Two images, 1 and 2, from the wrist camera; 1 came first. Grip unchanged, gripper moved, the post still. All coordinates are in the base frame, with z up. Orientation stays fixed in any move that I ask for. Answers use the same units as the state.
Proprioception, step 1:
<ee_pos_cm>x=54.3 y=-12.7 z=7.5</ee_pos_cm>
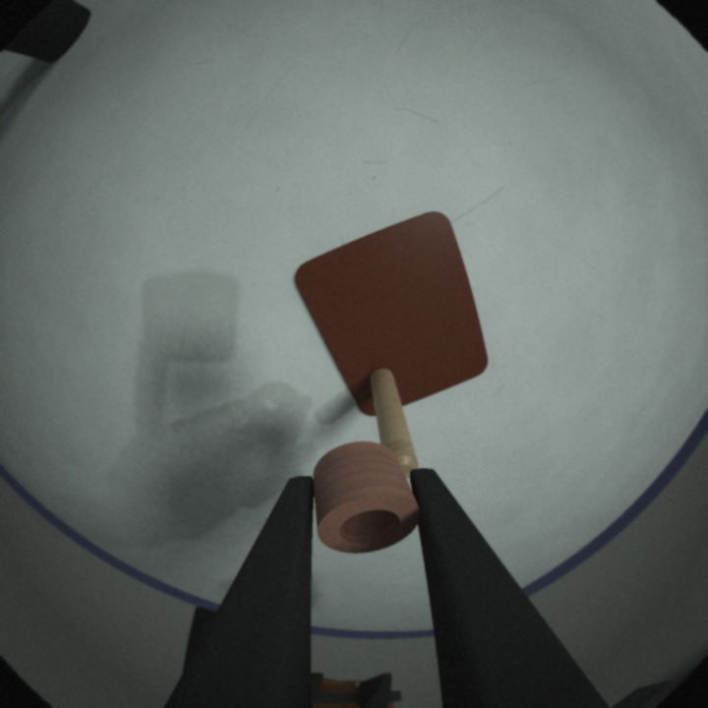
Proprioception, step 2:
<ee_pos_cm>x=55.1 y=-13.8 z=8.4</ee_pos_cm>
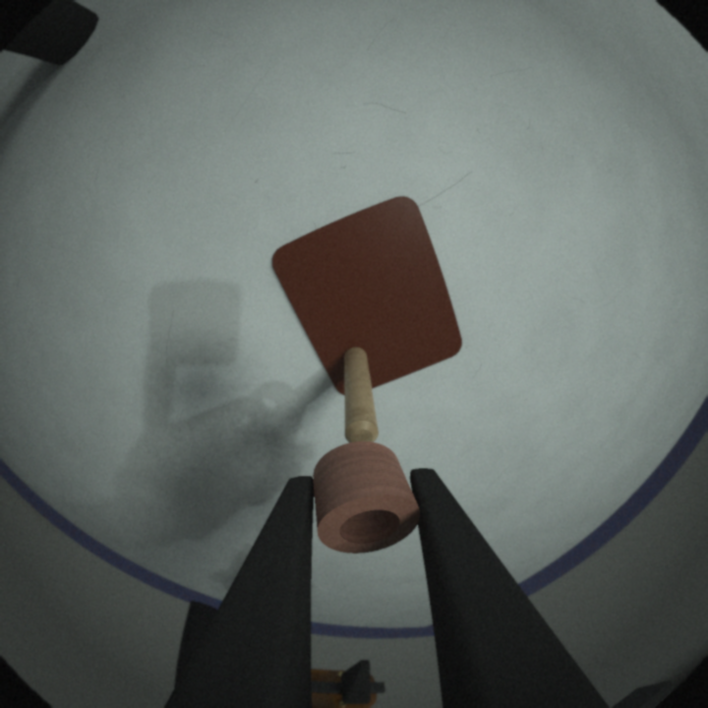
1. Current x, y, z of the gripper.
x=55.1 y=-13.8 z=8.4
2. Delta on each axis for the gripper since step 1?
x=0.8 y=-1.1 z=0.9
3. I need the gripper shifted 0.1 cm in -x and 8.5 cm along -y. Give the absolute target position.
x=55.0 y=-22.3 z=8.4
